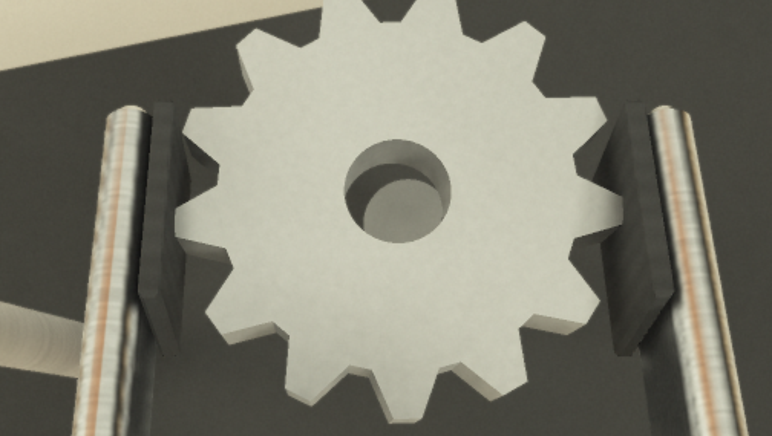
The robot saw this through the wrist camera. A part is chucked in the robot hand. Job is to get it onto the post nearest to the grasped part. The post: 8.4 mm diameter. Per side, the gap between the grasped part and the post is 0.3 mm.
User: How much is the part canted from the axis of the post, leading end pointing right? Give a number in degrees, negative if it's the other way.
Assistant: -15.2
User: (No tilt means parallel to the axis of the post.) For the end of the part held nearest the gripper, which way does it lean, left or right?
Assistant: right
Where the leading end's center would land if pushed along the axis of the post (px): (405, 224)
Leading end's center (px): (392, 211)
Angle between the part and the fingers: 74.7°
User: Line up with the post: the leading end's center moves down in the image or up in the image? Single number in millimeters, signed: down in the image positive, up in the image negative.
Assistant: -0.3
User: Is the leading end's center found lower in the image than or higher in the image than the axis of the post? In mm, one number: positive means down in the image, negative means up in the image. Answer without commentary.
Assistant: 0.3
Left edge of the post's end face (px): (363, 223)
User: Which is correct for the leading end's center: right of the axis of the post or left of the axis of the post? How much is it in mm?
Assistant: 0.0 mm
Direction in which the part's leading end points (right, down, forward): [0.00, 0.22, 0.98]
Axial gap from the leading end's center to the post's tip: 6.1 mm
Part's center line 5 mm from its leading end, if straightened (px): (380, 198)
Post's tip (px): (405, 221)
